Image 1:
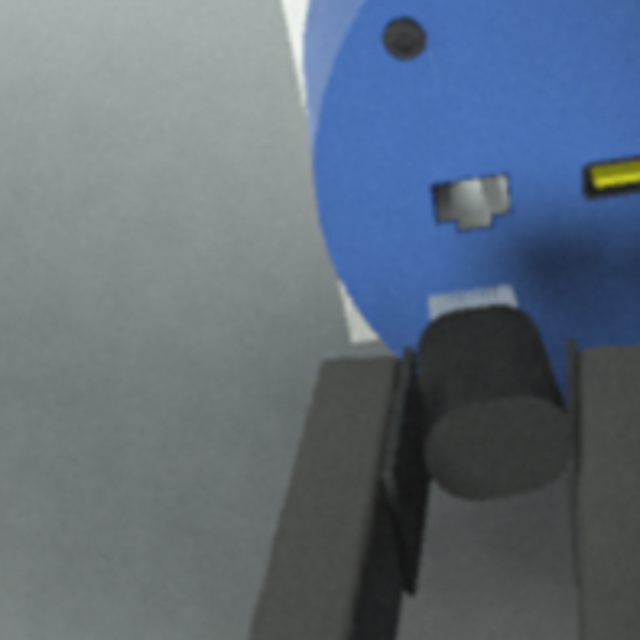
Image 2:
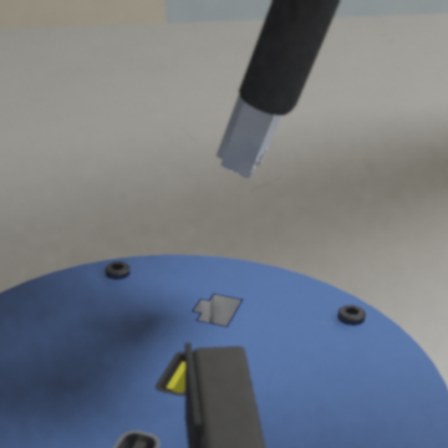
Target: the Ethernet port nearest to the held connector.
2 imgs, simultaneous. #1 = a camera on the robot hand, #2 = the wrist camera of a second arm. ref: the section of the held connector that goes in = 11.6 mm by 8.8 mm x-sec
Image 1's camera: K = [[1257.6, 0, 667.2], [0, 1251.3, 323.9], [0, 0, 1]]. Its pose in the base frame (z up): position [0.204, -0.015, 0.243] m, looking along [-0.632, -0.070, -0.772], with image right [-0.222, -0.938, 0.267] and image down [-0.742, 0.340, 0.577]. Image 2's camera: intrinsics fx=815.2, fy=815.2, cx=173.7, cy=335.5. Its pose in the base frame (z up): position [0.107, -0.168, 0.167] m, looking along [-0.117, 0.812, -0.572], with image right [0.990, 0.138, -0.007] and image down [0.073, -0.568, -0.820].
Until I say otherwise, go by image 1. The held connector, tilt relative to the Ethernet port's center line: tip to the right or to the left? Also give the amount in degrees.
Right, 1°
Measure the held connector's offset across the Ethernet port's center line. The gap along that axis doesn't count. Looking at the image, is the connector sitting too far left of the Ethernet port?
Yes
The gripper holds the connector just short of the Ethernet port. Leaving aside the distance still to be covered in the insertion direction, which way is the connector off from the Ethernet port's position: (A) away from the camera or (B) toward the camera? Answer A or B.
B
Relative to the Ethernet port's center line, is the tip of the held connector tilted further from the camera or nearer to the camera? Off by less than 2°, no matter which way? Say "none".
Further
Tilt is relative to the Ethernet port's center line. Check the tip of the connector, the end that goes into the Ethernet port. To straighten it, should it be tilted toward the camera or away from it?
Toward the camera
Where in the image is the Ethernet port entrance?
(471, 198)
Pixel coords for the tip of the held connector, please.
(472, 312)
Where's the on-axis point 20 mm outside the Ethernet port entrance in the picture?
(490, 263)
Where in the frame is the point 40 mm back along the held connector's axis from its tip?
(494, 419)
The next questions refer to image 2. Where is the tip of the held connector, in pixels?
(241, 163)
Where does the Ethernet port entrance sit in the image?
(220, 309)
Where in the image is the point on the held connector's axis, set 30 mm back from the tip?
(295, 28)
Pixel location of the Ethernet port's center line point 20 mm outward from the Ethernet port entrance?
(222, 234)
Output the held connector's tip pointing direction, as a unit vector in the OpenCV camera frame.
[-0.30, 0.75, 0.60]
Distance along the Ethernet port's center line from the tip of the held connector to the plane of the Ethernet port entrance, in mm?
35 mm
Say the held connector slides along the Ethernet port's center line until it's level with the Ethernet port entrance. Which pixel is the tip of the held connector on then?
(235, 301)
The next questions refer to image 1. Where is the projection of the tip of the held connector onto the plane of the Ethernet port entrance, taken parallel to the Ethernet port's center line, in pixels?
(441, 190)
